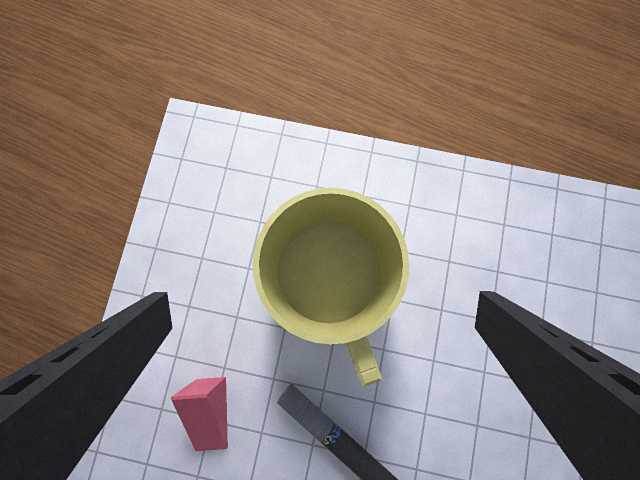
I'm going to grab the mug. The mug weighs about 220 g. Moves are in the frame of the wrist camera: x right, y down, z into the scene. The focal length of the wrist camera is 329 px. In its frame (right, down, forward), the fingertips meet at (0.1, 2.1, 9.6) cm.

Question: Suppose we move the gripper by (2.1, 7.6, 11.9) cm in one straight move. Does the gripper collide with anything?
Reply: No.

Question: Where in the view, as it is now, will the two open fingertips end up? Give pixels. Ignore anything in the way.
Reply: (284, 387) and (422, 387)

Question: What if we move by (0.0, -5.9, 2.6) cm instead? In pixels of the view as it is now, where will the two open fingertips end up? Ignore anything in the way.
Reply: (201, 136) and (443, 134)

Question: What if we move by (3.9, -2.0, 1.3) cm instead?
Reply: (304, 243) and (576, 242)

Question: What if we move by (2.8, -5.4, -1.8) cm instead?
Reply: (251, 100) and (631, 97)
